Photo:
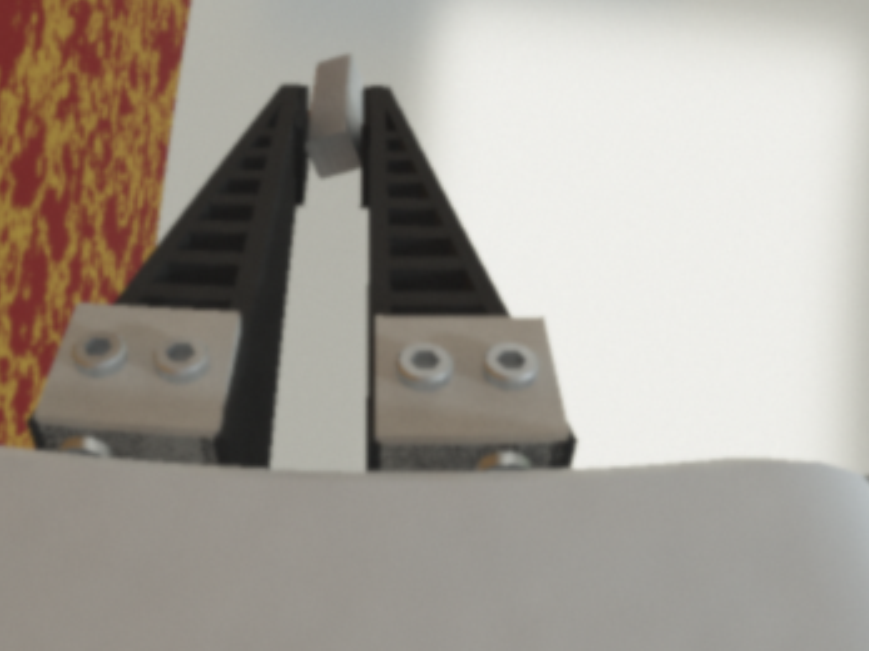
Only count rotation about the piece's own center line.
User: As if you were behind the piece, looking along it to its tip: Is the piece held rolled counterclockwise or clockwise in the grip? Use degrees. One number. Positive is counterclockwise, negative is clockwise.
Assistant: 20
